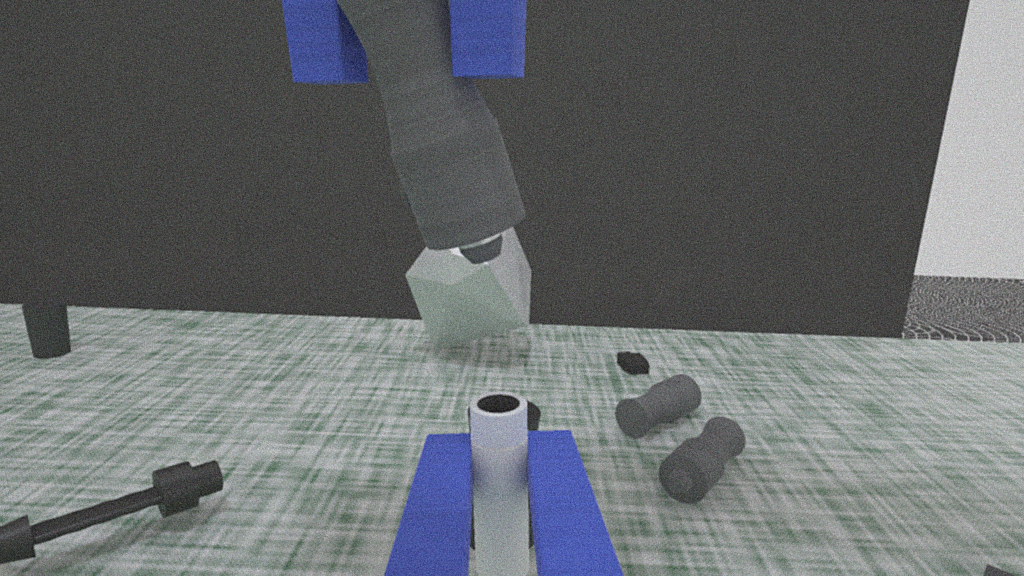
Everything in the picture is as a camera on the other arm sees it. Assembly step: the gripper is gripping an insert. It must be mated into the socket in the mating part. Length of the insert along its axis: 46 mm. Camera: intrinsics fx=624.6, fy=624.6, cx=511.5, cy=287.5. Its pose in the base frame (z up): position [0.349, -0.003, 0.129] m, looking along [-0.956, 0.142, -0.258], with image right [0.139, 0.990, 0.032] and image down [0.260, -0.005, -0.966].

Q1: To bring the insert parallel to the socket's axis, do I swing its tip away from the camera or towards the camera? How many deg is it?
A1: towards, 4°

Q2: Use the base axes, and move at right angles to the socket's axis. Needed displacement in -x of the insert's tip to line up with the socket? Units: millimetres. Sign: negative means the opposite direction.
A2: -0.8

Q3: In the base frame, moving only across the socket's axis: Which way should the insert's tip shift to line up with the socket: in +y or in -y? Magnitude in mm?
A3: +y, 1.5 mm

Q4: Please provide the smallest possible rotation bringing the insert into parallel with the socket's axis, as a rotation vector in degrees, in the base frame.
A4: [-17, -2, 0]

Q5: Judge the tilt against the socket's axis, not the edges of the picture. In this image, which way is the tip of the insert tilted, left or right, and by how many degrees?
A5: Right, 17 degrees

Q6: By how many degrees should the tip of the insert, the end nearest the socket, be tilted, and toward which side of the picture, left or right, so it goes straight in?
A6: 17° to the left

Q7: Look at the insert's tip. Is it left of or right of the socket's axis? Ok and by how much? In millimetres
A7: left, 1.5 mm

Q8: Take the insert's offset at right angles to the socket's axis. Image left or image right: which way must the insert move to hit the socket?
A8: Image right

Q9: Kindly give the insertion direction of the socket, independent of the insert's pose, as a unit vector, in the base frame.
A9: [0.00, 0.05, -1.00]

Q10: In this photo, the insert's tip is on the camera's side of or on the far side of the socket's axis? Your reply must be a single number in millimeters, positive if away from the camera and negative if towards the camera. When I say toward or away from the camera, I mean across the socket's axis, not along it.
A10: 0.7

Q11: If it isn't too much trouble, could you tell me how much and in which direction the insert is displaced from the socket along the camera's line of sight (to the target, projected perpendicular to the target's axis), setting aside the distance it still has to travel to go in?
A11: 0.7 mm away from the camera

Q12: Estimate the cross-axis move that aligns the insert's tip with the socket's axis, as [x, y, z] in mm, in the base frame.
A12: [0.8, 1.5, 0.1]
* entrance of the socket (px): (498, 403)
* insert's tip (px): (485, 257)
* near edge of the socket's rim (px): (498, 413)
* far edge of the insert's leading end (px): (485, 253)
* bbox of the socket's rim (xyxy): [476, 394, 520, 413]
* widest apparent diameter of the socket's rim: 43 px
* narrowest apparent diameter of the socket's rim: 19 px
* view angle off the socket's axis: 64°
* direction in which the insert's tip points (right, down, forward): [0.30, 0.90, 0.32]
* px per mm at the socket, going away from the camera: 2.4
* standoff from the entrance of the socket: 27.7 mm
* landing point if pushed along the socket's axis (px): (490, 402)
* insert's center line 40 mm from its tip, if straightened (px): (478, 11)
